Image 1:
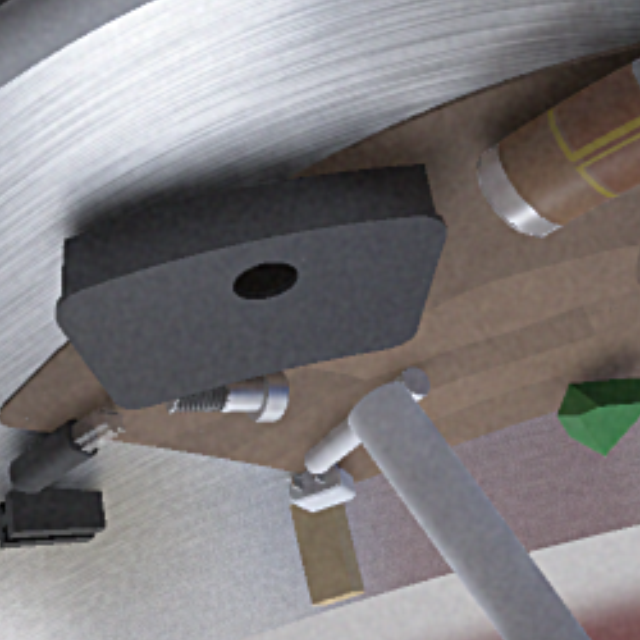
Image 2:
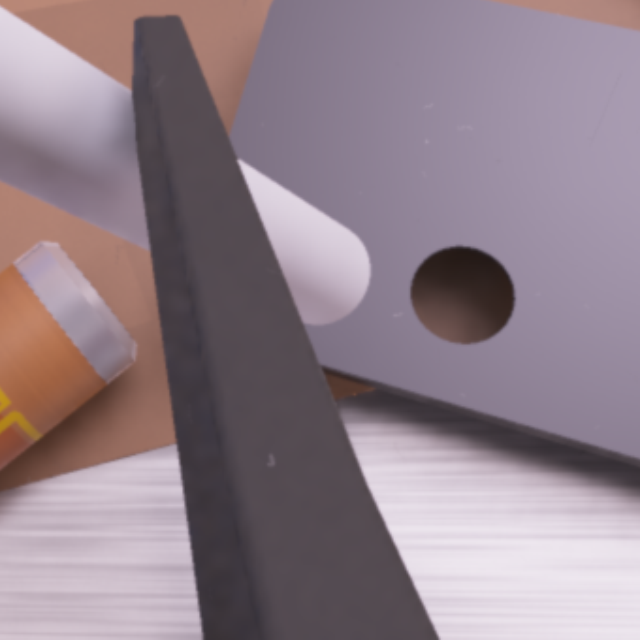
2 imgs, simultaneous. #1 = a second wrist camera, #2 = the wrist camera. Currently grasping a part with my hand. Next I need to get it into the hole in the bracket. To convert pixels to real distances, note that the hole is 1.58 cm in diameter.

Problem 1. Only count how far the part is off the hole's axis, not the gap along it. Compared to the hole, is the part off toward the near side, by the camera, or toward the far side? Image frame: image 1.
Toward the near side, 12.0 mm.
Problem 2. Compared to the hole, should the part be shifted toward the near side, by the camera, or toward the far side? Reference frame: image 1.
Toward the far side, 12.0 mm.
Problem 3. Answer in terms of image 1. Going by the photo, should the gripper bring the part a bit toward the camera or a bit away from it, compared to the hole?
A bit away from the camera, 12.0 mm.
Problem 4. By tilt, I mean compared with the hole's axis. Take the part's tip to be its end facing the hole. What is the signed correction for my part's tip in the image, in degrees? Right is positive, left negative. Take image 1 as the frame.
20.5°
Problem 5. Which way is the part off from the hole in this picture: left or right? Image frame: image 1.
right
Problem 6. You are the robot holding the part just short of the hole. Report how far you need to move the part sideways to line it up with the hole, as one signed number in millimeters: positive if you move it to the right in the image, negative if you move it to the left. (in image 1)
-19.1 mm
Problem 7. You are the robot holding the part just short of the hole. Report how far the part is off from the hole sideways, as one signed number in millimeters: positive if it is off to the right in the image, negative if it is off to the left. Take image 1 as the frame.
+19.1 mm
